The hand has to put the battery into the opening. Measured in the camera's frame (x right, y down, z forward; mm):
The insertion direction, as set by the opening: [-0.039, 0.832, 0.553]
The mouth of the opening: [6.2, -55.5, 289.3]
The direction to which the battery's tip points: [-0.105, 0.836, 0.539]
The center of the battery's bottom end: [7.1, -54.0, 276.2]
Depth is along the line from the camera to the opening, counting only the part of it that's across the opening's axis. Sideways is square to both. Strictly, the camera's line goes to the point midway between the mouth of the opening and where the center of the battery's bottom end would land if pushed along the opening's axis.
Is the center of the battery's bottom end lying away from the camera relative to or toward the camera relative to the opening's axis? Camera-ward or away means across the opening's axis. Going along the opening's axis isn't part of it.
Toward

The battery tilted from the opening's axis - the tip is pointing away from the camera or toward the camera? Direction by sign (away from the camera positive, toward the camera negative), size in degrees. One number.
-0.9

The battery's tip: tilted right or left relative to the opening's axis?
Left

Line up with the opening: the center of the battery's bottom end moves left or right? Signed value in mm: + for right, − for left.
-1.1
